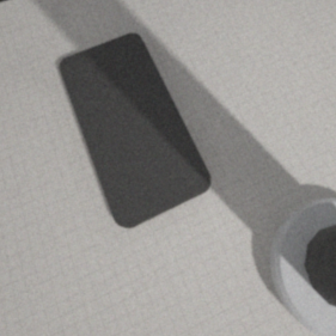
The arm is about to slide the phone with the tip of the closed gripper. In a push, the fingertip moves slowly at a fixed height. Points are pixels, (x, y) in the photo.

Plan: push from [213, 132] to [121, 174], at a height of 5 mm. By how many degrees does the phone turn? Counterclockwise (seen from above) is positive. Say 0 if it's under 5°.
-37

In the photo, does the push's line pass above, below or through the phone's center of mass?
Below it
